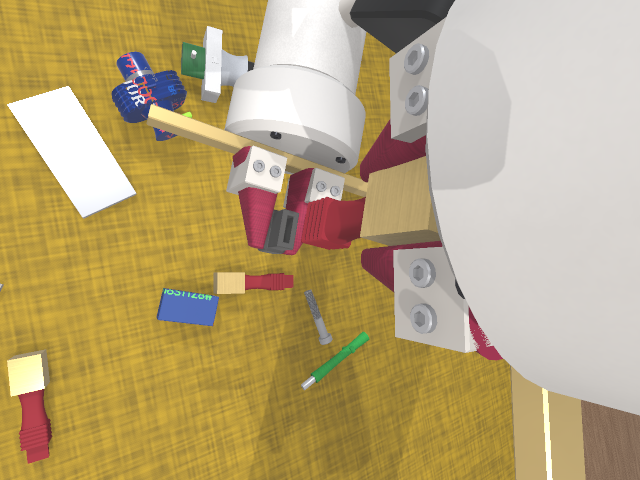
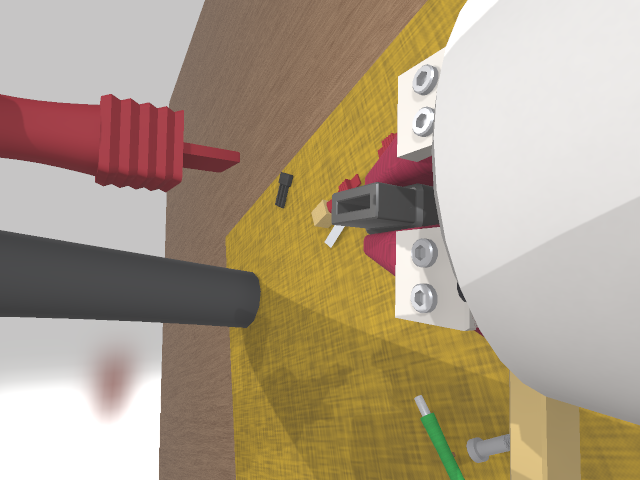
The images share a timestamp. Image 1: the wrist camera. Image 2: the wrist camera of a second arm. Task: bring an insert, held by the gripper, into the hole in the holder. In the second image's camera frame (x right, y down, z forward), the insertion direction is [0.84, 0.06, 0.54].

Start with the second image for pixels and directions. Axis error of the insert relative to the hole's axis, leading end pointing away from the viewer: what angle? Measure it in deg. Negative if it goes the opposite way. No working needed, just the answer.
1
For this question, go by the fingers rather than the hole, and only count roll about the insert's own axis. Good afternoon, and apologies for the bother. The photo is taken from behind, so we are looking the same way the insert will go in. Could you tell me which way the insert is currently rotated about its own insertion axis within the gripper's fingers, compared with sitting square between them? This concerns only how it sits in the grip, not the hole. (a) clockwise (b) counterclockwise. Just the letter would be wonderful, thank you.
a
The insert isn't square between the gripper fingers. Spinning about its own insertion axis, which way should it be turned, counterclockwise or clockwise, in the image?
counterclockwise
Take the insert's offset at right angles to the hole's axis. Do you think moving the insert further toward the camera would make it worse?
No
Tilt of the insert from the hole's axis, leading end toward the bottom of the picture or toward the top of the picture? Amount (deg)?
up, 2°
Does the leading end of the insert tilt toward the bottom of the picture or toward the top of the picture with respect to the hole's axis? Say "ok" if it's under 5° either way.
ok
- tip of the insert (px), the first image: (305, 228)
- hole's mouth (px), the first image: (288, 229)
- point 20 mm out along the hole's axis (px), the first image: (308, 225)
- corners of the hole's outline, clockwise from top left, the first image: (288, 215), (293, 217), (289, 243), (283, 241)
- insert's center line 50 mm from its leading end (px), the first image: (396, 211)
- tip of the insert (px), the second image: (230, 163)
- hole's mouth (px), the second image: (352, 204)
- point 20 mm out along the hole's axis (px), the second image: (276, 193)
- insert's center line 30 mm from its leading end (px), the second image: (48, 134)
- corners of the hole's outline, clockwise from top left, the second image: (336, 202), (369, 194), (369, 207), (336, 213)
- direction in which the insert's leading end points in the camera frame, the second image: [0.83, 0.03, 0.56]
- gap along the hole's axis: 29.1 mm
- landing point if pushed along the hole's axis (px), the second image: (343, 184)
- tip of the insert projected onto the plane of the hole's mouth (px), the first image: (276, 234)
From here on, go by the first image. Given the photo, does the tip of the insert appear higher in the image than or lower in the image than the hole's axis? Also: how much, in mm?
lower, 1.1 mm
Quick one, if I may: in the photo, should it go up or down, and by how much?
Up, 1.1 mm
